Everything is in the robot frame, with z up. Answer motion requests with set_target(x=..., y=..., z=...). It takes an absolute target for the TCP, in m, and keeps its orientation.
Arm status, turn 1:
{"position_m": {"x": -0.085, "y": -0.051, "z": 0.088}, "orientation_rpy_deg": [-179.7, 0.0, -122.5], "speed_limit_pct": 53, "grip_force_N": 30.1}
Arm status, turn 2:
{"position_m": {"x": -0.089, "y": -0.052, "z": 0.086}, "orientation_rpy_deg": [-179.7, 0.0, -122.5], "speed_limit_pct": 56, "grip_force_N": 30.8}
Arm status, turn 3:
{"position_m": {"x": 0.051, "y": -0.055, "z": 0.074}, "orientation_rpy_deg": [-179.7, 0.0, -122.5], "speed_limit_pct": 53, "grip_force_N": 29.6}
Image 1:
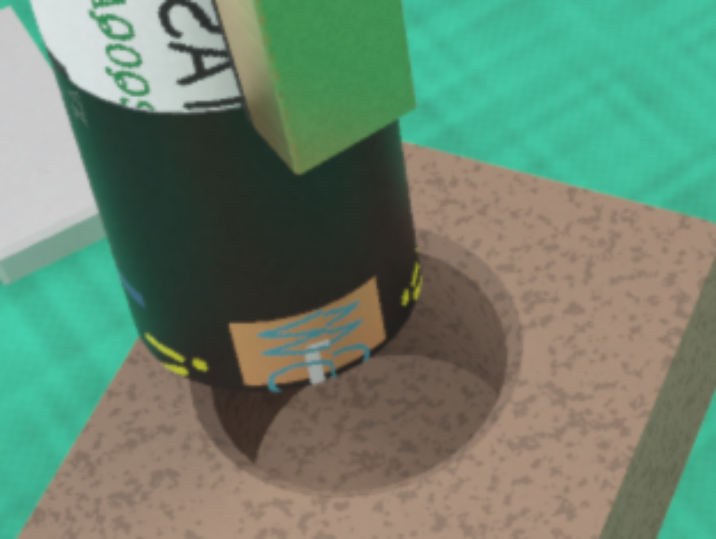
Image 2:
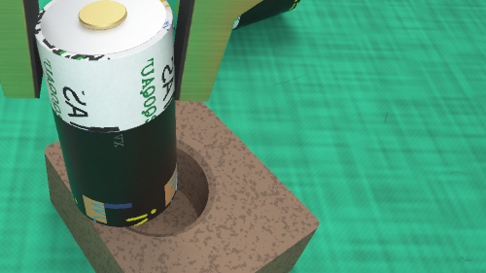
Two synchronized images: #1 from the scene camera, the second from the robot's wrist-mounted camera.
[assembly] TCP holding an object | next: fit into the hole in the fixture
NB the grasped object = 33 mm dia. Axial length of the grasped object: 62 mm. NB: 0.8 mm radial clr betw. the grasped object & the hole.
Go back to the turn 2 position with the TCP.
set_target(x=-0.089, y=-0.052, z=0.086)
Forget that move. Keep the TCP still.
set_target(x=0.051, y=-0.055, z=0.074)
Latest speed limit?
53%
